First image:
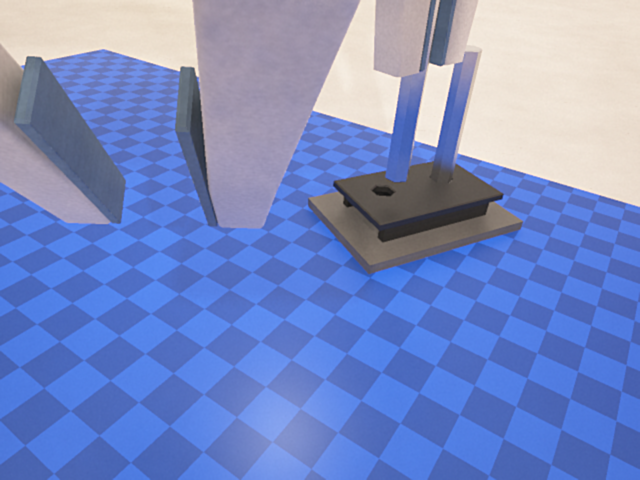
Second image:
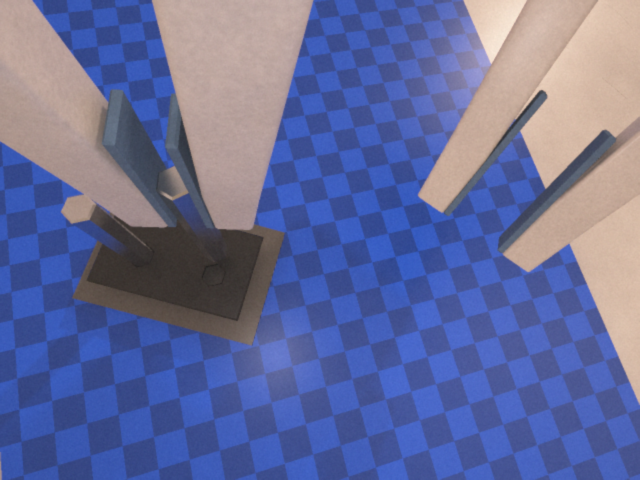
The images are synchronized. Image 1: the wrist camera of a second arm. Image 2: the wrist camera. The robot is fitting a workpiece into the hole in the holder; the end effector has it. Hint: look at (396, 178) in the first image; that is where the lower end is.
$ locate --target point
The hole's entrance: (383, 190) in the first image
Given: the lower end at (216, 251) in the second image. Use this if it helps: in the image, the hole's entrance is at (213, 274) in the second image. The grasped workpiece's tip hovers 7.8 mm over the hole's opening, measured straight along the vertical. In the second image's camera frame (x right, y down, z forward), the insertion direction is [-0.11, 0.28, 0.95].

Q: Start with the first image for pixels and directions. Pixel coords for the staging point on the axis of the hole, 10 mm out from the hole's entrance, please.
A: (387, 163)
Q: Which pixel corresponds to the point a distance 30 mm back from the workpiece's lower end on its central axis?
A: (412, 83)
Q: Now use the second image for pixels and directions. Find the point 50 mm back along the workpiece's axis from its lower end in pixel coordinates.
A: (178, 189)
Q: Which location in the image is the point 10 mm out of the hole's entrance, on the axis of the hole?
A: (208, 268)
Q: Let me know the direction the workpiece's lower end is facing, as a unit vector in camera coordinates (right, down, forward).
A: [-0.10, 0.28, 0.95]
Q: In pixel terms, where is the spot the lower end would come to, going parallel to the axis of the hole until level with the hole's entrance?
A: (219, 257)
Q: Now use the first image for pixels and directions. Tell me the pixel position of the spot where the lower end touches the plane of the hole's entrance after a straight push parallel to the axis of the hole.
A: (393, 199)
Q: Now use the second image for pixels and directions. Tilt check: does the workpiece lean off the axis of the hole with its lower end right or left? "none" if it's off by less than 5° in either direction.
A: none
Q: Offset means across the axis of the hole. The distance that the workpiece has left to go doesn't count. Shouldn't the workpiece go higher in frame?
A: No
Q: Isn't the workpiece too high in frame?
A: Yes
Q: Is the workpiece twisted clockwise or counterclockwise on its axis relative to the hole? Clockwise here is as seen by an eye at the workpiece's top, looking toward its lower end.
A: counterclockwise
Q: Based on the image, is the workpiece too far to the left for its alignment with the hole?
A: No
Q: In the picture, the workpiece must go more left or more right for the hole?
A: More left
